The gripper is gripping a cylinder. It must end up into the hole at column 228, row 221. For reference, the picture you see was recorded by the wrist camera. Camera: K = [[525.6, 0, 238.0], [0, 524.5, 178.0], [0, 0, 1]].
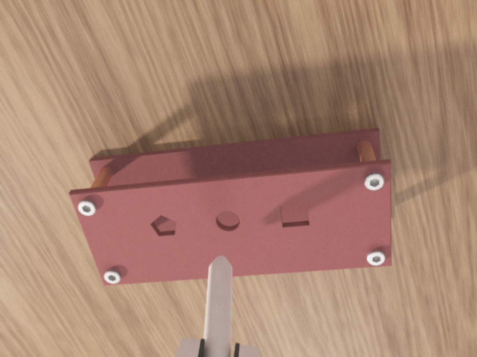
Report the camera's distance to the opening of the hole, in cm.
18.2 cm
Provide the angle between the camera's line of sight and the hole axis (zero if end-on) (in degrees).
37
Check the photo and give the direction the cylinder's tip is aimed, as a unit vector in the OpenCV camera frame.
[0.00, -0.53, 0.85]
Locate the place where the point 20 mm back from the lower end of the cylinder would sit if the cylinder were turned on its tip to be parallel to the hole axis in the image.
[214, 301]
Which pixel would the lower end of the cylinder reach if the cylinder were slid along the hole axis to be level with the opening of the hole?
[223, 244]
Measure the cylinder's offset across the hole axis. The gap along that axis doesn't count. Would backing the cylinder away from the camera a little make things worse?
Yes
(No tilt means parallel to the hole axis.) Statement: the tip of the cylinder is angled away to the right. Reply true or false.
false
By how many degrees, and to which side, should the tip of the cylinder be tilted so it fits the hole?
4° to the right
